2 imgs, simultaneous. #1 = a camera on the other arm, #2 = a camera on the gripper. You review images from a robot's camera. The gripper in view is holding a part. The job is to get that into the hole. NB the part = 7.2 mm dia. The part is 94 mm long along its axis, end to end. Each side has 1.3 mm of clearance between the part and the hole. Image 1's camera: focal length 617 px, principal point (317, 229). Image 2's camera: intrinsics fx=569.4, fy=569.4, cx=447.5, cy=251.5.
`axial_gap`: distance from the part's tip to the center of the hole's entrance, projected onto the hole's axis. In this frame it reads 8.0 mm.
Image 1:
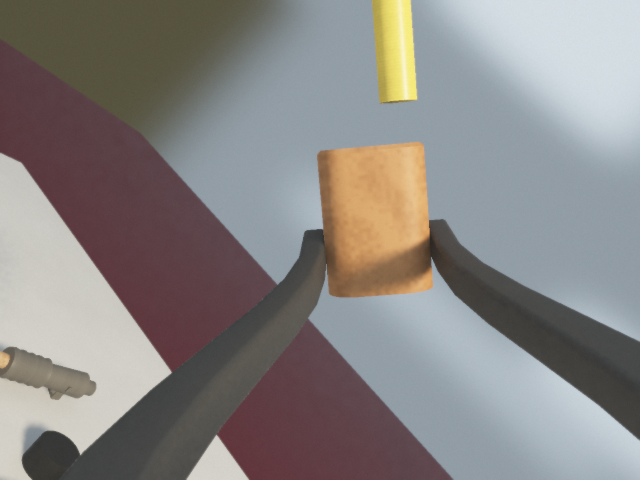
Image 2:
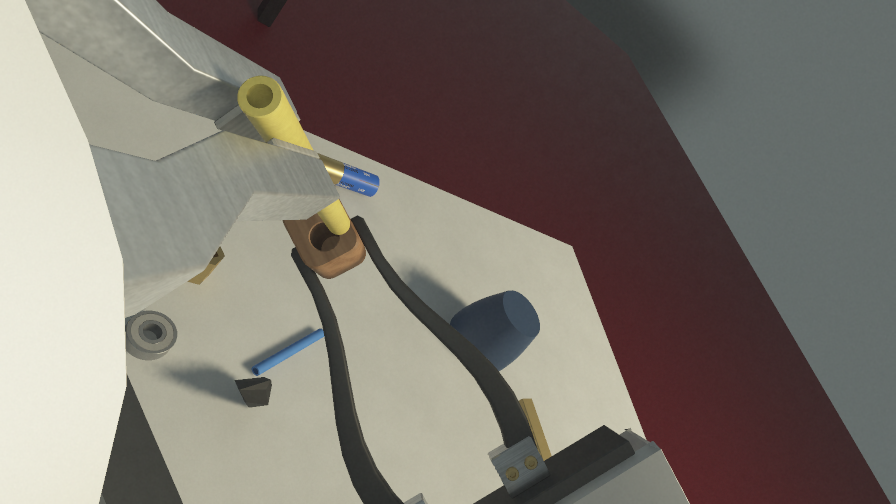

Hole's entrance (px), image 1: (368, 146)
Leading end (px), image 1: (398, 101)
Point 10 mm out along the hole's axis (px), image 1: (364, 94)
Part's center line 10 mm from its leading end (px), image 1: (394, 48)
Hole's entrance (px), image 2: (324, 236)
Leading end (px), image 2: (338, 223)
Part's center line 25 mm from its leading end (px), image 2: (326, 204)
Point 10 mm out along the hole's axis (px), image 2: (319, 230)
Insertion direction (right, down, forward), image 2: [-0.05, 0.17, 0.98]
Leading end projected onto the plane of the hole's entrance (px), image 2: (342, 229)
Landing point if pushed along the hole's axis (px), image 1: (401, 143)
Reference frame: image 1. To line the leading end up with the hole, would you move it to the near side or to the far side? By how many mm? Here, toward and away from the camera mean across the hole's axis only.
0 mm
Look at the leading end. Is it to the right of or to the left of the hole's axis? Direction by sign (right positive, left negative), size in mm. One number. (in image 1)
6
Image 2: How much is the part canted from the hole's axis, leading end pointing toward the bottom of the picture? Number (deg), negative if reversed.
0
